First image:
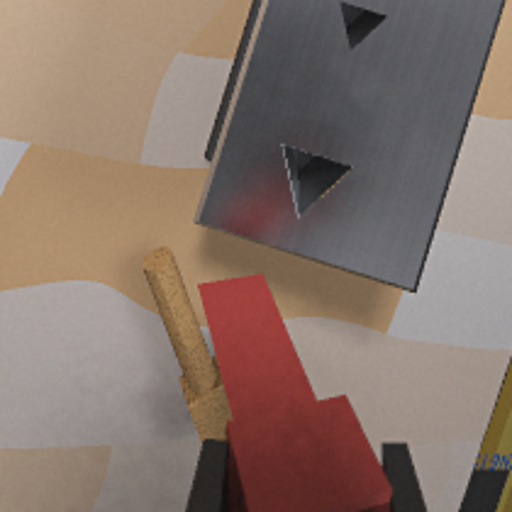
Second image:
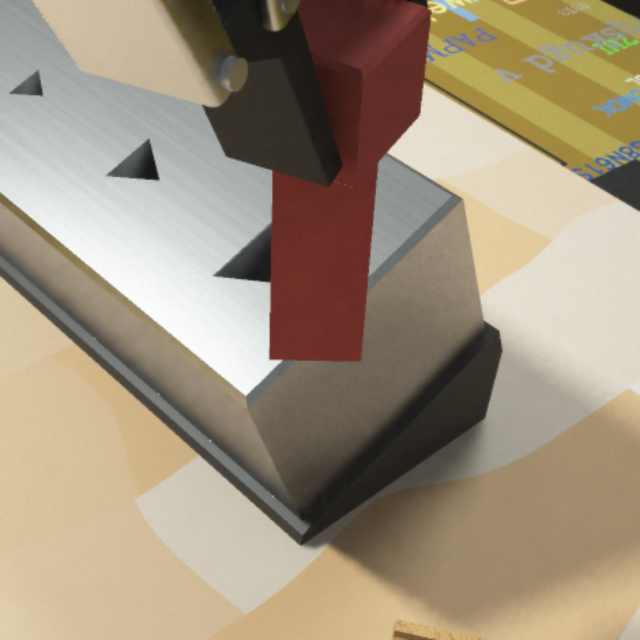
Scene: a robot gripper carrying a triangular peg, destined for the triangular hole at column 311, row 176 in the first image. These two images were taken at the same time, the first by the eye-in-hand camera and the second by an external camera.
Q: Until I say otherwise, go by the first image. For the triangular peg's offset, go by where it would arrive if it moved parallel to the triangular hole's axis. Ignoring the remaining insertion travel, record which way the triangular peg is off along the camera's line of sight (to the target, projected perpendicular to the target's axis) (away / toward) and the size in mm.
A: Away, 29.5 mm
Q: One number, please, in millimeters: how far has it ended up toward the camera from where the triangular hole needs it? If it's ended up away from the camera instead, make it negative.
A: -29.5 mm
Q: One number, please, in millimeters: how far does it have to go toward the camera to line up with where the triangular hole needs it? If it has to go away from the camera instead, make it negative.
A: +29.5 mm
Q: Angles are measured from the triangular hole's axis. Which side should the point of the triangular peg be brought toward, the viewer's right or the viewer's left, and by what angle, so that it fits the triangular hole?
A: The viewer's right, 17.7°
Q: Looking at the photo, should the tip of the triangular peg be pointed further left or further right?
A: It should be pointed further right.
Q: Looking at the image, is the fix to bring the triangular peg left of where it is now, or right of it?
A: The fix is to bring it right.
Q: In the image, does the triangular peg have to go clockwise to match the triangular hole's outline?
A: Yes.
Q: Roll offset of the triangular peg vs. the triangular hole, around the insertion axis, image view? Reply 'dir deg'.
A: ccw 16.5
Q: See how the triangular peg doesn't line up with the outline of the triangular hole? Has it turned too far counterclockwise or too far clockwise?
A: counterclockwise
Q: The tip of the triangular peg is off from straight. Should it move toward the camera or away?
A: away
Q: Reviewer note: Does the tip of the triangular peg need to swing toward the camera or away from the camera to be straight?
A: The tip needs to swing 4.8° away from the camera.
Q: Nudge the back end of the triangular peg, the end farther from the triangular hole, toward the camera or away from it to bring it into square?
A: Toward the camera
